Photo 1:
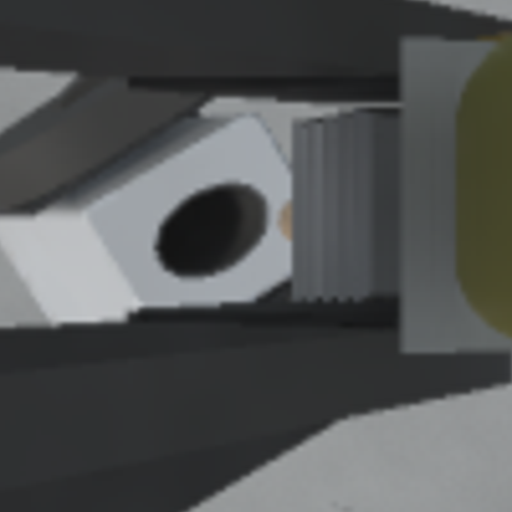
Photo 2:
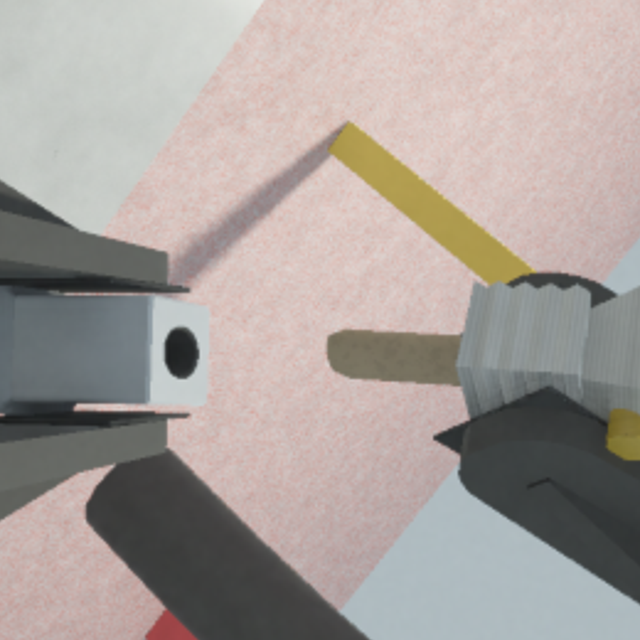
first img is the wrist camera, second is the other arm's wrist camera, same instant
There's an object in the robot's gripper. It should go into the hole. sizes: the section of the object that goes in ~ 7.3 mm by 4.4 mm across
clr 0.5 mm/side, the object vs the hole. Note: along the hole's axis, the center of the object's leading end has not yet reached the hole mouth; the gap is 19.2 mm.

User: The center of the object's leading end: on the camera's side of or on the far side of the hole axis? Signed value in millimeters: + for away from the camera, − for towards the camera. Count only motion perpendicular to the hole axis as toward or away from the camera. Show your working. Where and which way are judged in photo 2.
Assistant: Photo 2: tip at (333, 353), hole at (181, 352)
Photo 1: tip at (323, 221), hole at (213, 230)
Let g be the gap along the axis, d the offset away from photo 2's camera, and s the offset downward in photo 2
s ≈ -0.1 mm
In photo 2 it looks 16.4 mm out along the axis: 0.89 g + 0.45 d = 16.4
In photo 1 it looks 7.1 mm out along the axis: 0.3 g - 0.76 d - 0.58 s = 7.1
Solving: g = 19.3 mm, d = -1.7 mm
Final answer: -1.7
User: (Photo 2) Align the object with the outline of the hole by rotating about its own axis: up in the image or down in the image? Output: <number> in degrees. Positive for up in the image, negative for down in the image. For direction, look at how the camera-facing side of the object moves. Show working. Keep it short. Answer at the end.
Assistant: Across its tip, its midline runs from (329, 365) to (336, 341)
Matched to the hole, that would run from (332, 368) to (334, 338)
So it's rolled about 32° up in the image
Final answer: -32
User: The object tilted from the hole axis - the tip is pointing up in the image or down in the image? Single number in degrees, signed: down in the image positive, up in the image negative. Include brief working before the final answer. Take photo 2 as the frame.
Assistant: Tip at (333, 353)
30 mm back along its center line: (604, 370)
If it were straight, that would be at (605, 355)
The difference has a component of 14.9 px down in the image
At about 9.54 px/mm, that's 14.9 / 9.54 = 1.6 mm
Its tail end leans asin(1.6 / 30) = 3° that way, so its tip points up in the image
Final answer: -3
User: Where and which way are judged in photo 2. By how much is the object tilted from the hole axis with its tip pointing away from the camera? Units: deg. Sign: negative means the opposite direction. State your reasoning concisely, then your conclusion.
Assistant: If it were straight, the object would be seen about 71° from end-on
It's seen about 71° from end-on
Its tail end leans 71 - 71 = 0°
Final answer: 0
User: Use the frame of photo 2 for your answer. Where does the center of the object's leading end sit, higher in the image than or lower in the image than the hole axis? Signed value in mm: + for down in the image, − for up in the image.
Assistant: -0.1
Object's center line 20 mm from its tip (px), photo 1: (431, 209)
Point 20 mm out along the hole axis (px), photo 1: (307, 234)
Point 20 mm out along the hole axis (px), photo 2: (345, 353)
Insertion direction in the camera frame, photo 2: [-0.97, -0.01, 0.23]
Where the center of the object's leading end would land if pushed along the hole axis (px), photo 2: (175, 352)
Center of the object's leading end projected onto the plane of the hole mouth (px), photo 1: (232, 218)
